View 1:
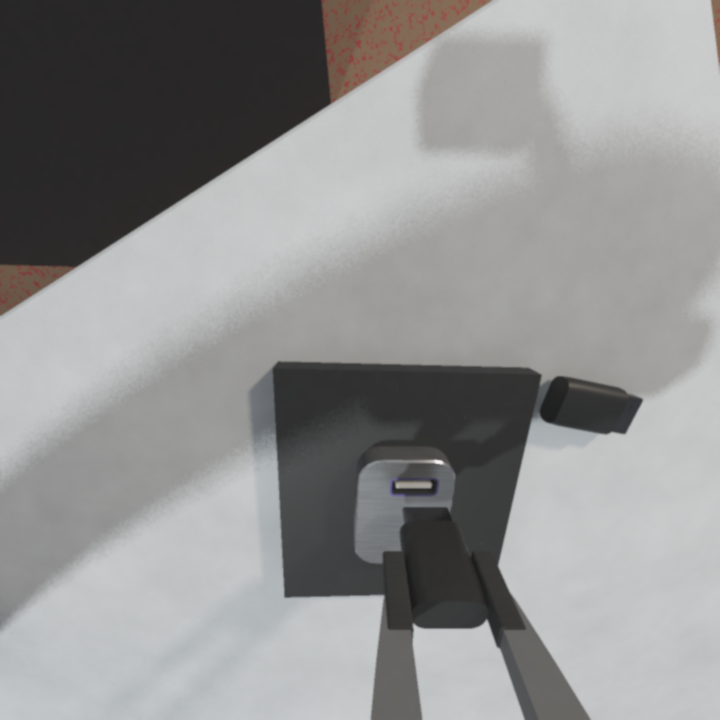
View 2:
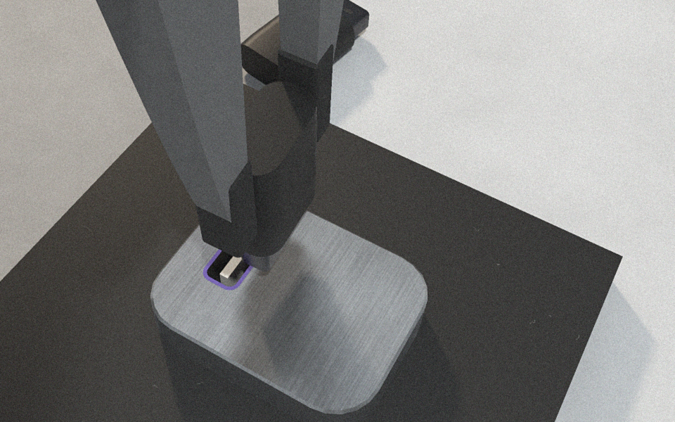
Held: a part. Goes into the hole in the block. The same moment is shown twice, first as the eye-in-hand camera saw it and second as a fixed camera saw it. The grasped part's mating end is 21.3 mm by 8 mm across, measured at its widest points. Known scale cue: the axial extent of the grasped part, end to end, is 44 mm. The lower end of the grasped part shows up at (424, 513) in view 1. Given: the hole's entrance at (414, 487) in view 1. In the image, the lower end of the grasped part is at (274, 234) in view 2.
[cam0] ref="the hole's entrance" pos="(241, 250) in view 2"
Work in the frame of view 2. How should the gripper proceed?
Tilt the part's back end 3 degrees away from the camera, pivoting on its tip. Turn it 2 degrees clockwise, as seen from its back end. Shift the part 8.5 mm left and 1.3 mm away from the camera. Then push it straight in.
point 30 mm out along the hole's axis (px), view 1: (430, 538)
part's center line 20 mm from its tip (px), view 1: (434, 551)
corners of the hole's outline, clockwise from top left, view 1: (392, 479), (437, 479), (435, 494), (391, 494)
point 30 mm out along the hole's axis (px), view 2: (235, 179)
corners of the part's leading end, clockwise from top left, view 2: (281, 196), (308, 208), (267, 274), (238, 260)
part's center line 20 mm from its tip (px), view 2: (272, 190)
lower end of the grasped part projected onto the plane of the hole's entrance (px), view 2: (275, 252)
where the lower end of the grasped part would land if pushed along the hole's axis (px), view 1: (420, 500)
